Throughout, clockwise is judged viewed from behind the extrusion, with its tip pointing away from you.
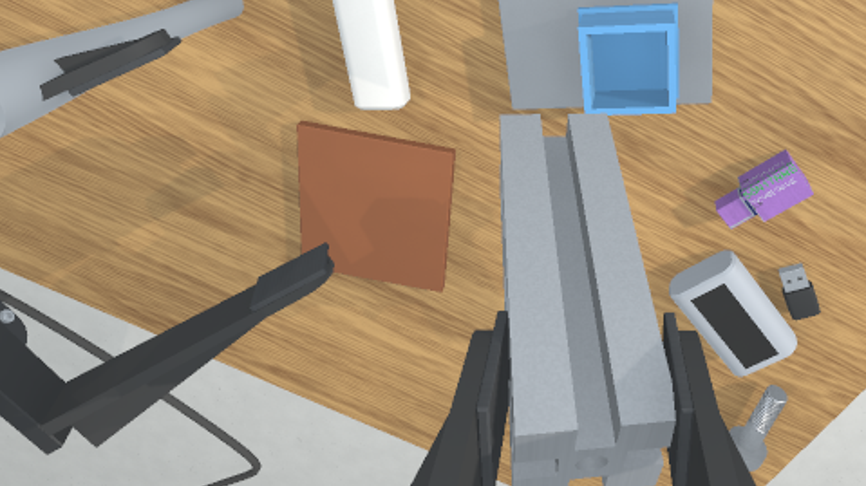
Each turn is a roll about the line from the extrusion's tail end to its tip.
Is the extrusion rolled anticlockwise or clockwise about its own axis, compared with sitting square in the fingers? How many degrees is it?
Clockwise, 5°
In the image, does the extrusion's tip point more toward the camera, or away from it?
Away
